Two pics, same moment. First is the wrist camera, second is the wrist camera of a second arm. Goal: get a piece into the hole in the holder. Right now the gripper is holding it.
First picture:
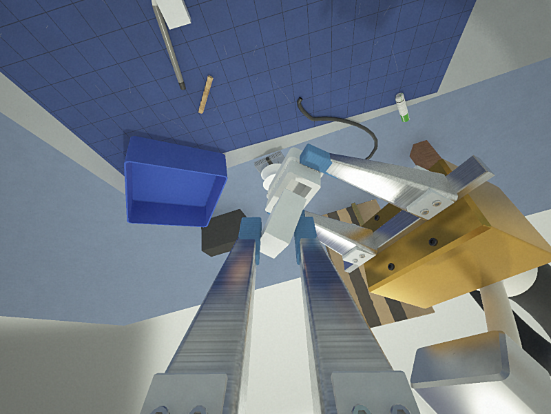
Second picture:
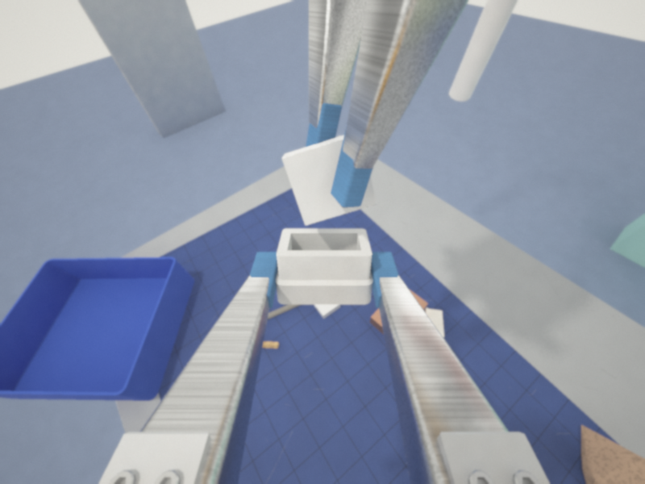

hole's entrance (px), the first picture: (290, 199)
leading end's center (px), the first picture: (287, 205)
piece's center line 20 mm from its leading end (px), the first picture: (273, 237)
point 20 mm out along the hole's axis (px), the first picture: (286, 225)
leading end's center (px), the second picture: (339, 210)
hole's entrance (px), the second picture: (324, 241)
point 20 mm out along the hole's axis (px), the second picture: (324, 193)
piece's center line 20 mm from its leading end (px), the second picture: (324, 158)
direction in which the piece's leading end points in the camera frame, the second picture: [0.28, 0.87, 0.39]
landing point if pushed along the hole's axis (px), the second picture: (338, 236)
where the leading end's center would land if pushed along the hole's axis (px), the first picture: (290, 190)

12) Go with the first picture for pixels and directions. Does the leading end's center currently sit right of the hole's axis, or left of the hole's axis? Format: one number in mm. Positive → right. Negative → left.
-1.2

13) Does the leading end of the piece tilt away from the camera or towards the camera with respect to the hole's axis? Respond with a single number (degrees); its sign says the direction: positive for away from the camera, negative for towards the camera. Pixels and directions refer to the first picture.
-14

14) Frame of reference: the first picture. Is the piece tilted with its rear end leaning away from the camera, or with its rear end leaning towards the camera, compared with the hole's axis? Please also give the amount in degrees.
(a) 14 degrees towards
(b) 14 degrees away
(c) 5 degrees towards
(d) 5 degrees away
b

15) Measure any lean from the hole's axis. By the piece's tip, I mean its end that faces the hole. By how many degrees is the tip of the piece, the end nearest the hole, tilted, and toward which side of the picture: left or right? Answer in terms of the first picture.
12° to the right

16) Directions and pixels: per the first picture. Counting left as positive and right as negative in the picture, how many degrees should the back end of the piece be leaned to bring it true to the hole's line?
-12°

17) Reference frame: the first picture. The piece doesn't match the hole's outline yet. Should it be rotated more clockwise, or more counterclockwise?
It should be rotated more clockwise.

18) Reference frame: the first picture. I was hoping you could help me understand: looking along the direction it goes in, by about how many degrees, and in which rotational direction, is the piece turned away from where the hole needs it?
4° counterclockwise

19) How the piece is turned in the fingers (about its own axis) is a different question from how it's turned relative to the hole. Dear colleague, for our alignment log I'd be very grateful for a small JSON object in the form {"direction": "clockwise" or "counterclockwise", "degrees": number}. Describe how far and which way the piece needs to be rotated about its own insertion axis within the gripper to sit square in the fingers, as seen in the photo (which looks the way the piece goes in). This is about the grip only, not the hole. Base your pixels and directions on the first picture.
{"direction": "counterclockwise", "degrees": 17}

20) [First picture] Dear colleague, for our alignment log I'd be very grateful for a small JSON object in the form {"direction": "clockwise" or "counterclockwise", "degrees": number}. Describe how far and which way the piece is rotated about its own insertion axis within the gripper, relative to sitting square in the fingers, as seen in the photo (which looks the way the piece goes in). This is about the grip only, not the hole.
{"direction": "clockwise", "degrees": 17}

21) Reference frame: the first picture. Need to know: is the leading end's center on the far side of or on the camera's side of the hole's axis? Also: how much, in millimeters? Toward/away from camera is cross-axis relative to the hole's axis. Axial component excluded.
camera's side, 6.4 mm

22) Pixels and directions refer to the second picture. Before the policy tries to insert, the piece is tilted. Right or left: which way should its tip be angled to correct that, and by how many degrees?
Left, 17 degrees

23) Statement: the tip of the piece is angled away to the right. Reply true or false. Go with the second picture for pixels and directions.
true
